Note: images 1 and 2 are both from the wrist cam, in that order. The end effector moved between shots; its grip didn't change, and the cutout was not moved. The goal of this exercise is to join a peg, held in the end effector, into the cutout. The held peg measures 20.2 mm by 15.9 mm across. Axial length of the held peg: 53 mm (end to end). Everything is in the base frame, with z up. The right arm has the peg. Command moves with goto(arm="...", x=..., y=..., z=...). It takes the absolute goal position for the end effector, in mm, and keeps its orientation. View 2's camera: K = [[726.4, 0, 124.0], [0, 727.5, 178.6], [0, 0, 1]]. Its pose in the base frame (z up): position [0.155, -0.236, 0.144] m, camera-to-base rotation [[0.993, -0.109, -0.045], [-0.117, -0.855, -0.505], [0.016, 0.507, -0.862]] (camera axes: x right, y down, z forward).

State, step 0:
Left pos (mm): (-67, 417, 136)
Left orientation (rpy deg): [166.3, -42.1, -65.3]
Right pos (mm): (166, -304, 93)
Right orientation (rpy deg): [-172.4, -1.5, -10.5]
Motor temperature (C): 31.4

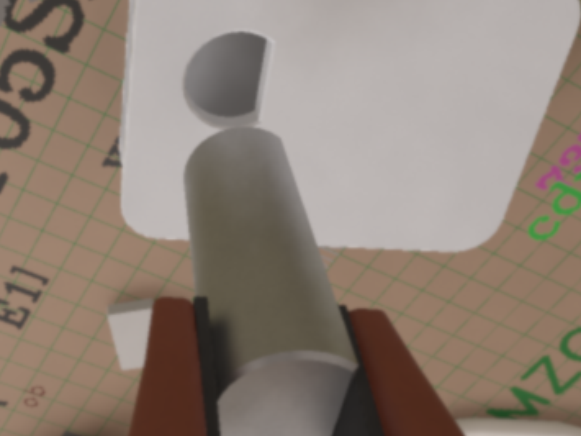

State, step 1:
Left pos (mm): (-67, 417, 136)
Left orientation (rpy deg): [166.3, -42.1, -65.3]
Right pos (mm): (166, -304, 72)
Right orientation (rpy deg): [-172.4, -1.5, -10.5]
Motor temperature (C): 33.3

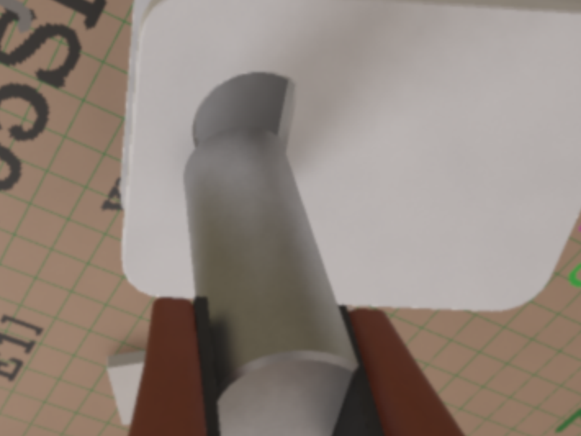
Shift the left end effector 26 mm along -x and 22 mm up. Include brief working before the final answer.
Now at (-67, 417, 136)
Move by (-26, 0, 22)
x: -67 - 26 = -93
y: 417 + 0 = 417
z: 136 + 22 = 158
Answer: goto(arm="left", x=-93, y=417, z=158)
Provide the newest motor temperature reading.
33.3 C
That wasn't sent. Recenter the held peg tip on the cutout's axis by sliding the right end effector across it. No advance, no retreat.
goto(arm="right", x=169, y=-296, z=72)
